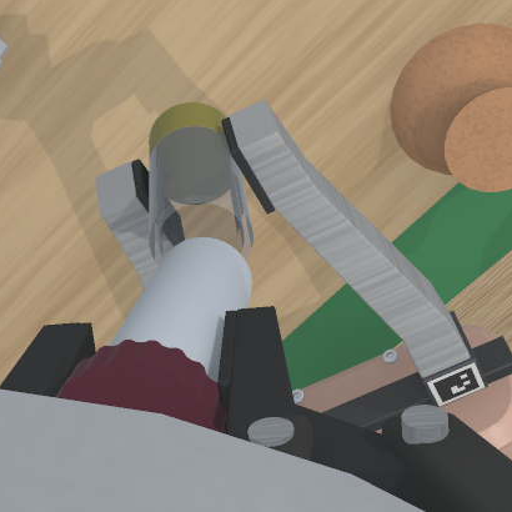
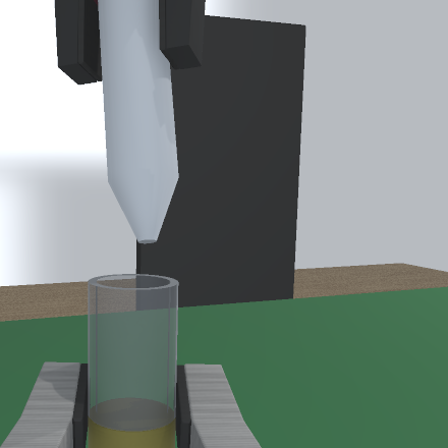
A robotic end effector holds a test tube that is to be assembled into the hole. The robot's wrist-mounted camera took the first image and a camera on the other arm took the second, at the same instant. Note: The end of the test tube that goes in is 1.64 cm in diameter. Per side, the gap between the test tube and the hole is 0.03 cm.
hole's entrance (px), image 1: (201, 240)
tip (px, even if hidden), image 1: (217, 255)
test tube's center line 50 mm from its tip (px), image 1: (164, 372)
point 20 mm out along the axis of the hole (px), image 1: (207, 300)
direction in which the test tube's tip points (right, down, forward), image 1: [0.07, -0.22, 0.97]
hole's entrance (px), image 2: (133, 281)
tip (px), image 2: (147, 241)
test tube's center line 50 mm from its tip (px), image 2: (134, 40)
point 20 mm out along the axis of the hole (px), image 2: (134, 193)
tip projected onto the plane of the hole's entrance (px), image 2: (146, 280)
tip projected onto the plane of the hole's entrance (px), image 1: (213, 230)
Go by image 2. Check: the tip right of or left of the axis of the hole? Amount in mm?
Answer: right, 3.1 mm
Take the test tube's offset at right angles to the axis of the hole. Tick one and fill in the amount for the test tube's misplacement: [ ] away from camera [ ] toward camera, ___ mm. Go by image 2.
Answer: Away from camera, 0.9 mm
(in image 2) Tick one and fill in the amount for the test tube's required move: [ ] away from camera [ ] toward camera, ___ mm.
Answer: Toward camera, 0.9 mm
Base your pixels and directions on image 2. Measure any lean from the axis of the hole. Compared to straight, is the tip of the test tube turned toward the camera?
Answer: Yes
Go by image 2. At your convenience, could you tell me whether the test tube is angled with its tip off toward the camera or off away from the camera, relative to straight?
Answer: Toward
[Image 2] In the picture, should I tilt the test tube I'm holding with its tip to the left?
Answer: Yes
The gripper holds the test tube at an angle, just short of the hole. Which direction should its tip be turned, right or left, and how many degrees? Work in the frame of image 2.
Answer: Left, 4 degrees
